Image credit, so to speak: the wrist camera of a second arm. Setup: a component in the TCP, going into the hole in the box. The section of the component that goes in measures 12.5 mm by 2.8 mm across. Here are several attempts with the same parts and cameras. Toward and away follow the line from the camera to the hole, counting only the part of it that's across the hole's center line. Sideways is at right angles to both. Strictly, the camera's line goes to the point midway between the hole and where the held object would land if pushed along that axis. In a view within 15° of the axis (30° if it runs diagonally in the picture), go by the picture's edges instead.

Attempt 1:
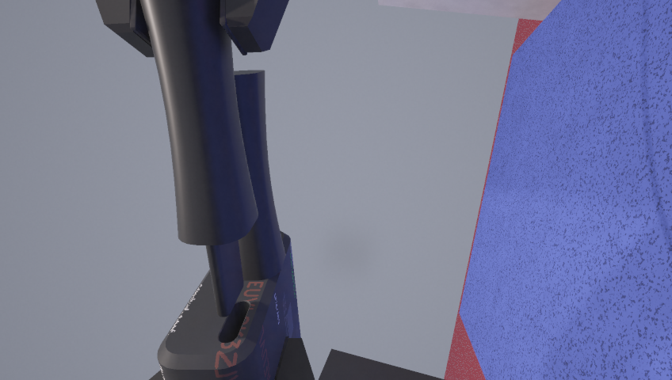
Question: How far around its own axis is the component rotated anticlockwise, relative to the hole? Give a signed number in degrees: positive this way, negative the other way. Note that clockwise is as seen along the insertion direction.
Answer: -1

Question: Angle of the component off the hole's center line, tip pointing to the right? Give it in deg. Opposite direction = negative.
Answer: -2

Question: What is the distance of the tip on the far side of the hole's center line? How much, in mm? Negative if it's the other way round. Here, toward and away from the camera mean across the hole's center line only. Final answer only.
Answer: -0.2

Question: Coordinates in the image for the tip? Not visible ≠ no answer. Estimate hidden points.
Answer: (231, 299)

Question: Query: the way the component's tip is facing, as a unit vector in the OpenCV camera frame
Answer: [0.01, 0.93, 0.38]

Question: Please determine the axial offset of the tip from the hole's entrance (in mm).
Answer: 6.1

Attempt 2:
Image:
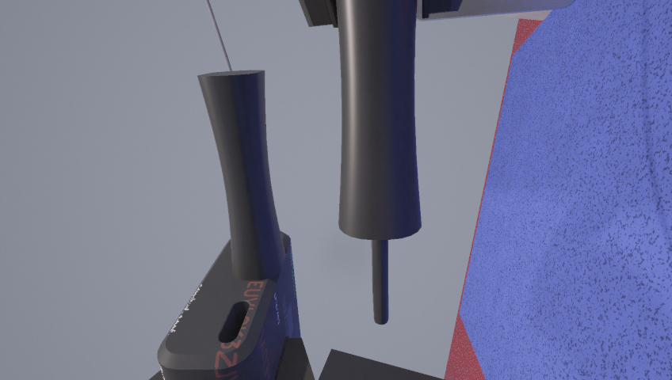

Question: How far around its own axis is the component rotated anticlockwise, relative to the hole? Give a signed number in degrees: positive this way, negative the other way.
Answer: -1

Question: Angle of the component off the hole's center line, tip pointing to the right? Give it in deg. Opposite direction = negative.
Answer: +1

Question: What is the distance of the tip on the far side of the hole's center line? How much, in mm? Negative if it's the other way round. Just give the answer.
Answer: -14.5

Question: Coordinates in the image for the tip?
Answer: (379, 303)

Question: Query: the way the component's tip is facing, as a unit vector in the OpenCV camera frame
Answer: [0.06, 0.93, 0.37]

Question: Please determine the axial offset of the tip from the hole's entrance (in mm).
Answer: 11.0

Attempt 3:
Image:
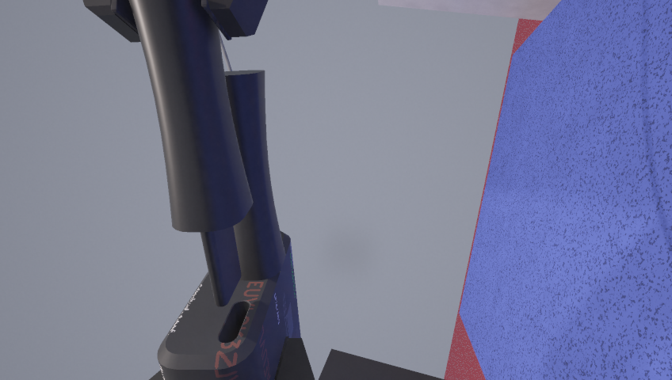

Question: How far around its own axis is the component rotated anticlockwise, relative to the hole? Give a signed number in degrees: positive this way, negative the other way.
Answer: 0

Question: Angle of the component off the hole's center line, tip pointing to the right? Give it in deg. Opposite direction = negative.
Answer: 0

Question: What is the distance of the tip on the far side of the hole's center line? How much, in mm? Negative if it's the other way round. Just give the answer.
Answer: 0.0

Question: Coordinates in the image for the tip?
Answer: (229, 289)

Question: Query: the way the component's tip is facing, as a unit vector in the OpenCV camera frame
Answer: [0.05, 0.93, 0.37]

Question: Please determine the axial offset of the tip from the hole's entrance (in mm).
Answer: 8.8

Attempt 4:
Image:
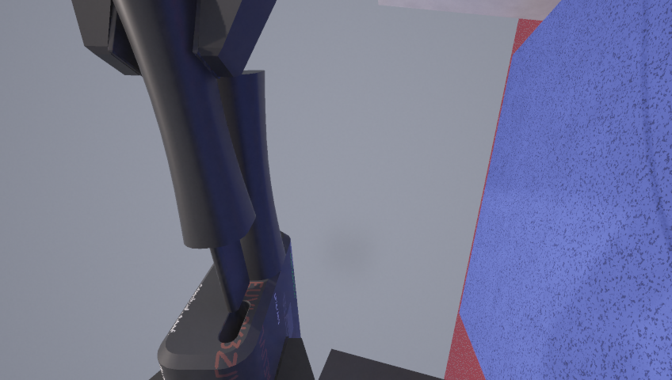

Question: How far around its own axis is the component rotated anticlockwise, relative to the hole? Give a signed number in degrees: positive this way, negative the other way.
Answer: 0

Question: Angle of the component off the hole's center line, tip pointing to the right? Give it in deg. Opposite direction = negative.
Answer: +4

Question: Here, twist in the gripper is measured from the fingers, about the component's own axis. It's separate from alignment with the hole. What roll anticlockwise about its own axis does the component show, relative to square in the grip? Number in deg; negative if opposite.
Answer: 0

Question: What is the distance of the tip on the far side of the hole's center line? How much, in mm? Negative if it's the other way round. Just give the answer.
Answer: +5.4

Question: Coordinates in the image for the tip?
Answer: (239, 295)

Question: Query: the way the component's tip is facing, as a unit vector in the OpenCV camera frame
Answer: [0.11, 0.91, 0.39]

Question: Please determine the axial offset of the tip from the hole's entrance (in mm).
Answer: 2.5

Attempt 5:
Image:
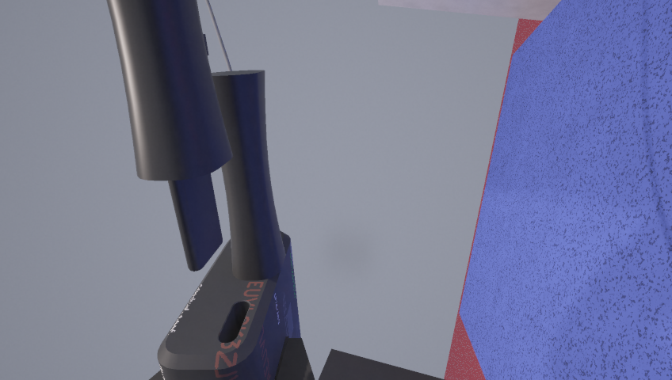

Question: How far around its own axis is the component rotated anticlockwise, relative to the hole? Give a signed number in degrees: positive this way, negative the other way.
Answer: -3

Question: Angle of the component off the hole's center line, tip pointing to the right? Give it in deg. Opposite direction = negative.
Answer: 0

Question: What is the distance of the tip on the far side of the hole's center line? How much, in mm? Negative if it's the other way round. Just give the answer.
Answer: -3.0

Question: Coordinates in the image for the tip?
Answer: (207, 254)

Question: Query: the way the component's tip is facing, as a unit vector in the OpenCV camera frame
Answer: [0.05, 0.93, 0.37]

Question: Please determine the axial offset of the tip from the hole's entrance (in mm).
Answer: 20.7
